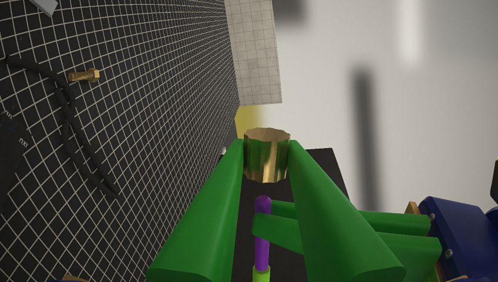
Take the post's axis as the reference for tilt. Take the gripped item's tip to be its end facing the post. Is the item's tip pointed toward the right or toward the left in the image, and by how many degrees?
Toward the left, 3°

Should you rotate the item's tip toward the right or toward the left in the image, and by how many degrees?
Toward the right, 3°

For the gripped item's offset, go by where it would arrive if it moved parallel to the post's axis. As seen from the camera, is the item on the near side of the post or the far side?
far

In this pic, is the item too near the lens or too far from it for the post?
Too far

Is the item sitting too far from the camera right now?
Yes
